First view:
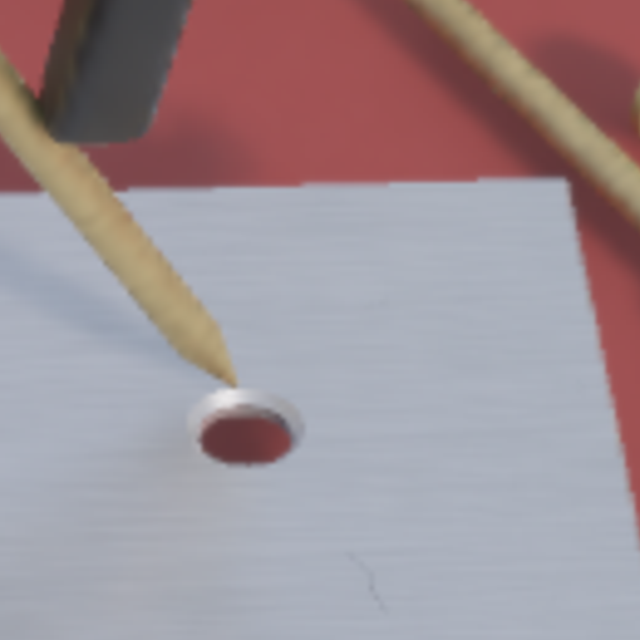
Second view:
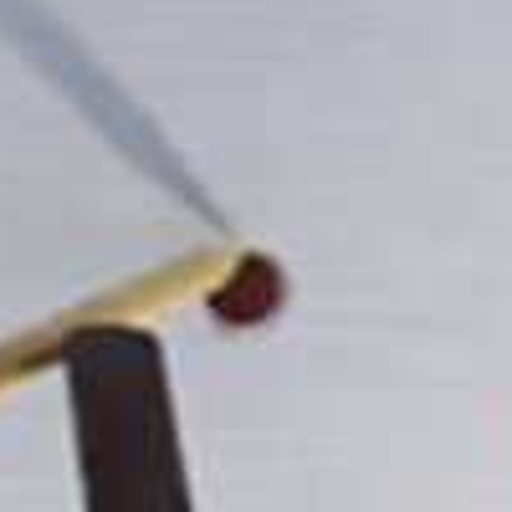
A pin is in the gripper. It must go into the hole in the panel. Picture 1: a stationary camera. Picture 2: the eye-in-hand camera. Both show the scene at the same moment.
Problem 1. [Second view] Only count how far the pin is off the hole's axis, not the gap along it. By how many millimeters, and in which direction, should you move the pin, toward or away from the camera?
3 mm away from the camera
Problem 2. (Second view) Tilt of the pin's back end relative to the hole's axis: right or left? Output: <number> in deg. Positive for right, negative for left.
-31
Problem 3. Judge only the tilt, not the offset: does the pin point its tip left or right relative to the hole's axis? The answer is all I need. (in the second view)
Right
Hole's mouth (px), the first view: [245, 427]
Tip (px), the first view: [235, 385]
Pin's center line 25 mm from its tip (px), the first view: [25, 124]
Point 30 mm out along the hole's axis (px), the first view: [264, 28]
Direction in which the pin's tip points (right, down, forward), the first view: [0.49, 0.58, 0.66]
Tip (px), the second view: [242, 249]
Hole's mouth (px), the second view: [242, 292]
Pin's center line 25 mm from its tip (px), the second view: [47, 344]
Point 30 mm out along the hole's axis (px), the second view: [270, 431]
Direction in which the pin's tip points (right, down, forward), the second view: [0.52, -0.32, 0.79]
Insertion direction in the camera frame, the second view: [0.00, -0.36, 0.93]
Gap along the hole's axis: 1 mm
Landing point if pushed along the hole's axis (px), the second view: [241, 247]
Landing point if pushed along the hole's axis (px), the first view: [235, 392]
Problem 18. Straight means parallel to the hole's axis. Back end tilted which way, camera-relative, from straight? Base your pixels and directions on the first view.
Toward the camera.
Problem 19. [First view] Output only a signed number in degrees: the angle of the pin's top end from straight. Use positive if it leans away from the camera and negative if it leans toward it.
-7
